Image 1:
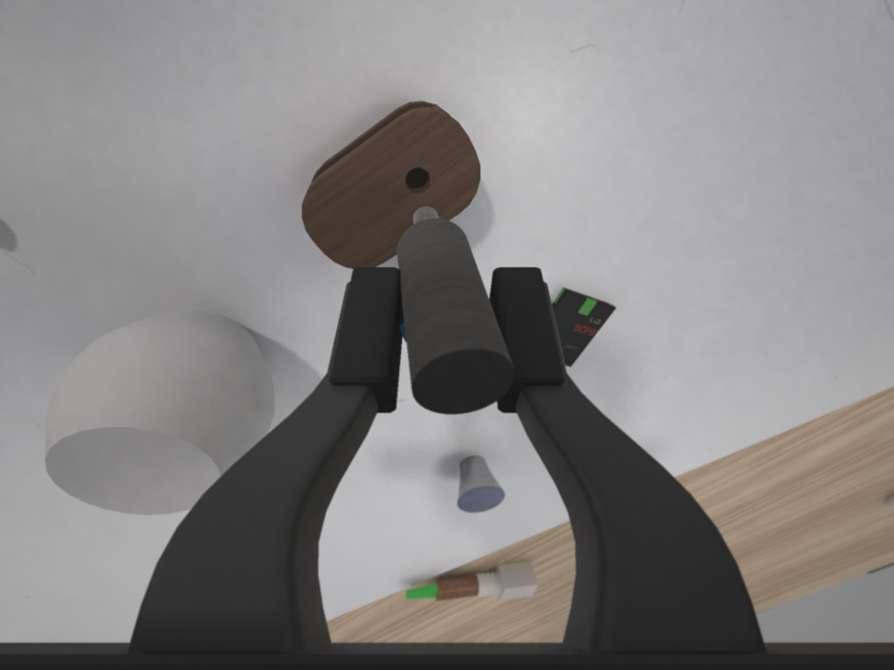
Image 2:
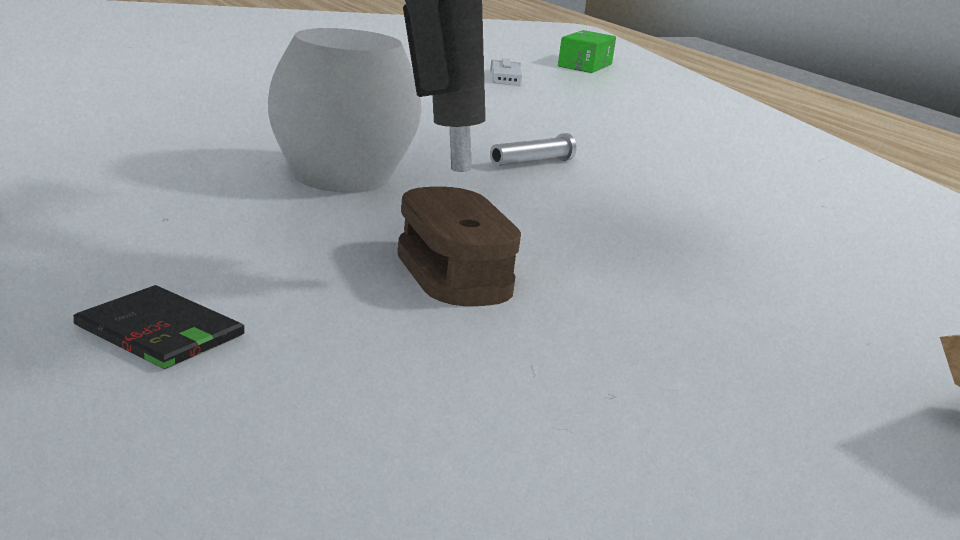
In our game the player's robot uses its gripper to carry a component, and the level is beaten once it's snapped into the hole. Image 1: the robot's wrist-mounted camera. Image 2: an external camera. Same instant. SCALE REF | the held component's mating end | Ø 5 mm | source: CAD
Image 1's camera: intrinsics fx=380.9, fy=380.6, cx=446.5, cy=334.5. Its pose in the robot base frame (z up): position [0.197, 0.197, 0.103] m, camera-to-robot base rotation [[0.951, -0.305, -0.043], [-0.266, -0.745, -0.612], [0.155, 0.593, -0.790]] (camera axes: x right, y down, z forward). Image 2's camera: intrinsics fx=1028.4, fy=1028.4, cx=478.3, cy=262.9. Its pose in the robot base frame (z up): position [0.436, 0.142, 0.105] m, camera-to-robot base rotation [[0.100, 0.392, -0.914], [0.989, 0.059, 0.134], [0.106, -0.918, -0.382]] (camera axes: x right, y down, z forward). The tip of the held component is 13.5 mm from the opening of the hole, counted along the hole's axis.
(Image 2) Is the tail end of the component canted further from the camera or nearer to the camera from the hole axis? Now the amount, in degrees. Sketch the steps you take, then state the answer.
Tip at [461, 169]
30 mm back along its center line: [456, 45]
If it were straight, that would be at [474, 46]
The difference has a component of 0.6 px further from the camera
At about 0.81 px/mm, that's 0.6 / 0.81 = 0.7 mm
Its tail end leans asin(0.7 / 30) = 1° that way, so its tip points nearer to the camera
So: Further, 1°
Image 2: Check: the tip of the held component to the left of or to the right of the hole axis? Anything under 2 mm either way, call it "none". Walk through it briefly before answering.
Tip at [461, 169], hole at [469, 222]
Gap along the axis ≈ 13.5 mm
Pushed straight in, it lands at [456, 220]
Its miss has a component of 13.2 px to the left
Scale that way ≈ 4.02 px/mm
Offset = 13.2 / 4.02 = 3.3 mm
So: Left
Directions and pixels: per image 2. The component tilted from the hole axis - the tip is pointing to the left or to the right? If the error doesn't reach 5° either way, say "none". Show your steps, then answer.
Tip at [461, 169]
30 mm back along its center line: [456, 45]
If it were straight, that would be at [474, 46]
The difference has a component of 17.6 px to the left
At about 4.29 px/mm, that's 17.6 / 4.29 = 4.1 mm
Its tail end leans asin(4.1 / 30) = 8° that way, so its tip points to the right
So: Right
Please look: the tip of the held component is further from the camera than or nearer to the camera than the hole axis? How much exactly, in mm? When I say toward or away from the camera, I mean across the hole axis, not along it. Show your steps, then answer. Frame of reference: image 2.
Image 2: tip at [461, 169], hole at [469, 222]
Image 1: tip at [425, 217], hole at [418, 181]
Let g be the gap along the axis, d the offset away from image 2's camera, and s the offset to the right in image 2
s ≈ -3.3 mm
In image 2 it looks 12.8 mm out along the axis: 0.94 g + 0.35 d = 12.8
In image 1 it looks -1.0 mm across the axis (right is positive): -0.99 d + 0.15 s = -1.0
Solving: g = 13.4 mm, d = 0.5 mm
So: Further, 0.5 mm
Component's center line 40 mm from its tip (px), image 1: [462, 376]
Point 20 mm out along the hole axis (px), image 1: [428, 212]
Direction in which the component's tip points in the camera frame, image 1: [-0.15, -0.70, 0.70]
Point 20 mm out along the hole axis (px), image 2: [477, 145]
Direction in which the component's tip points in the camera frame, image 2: [0.03, 0.93, 0.36]
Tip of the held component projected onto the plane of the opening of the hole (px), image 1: [418, 196]
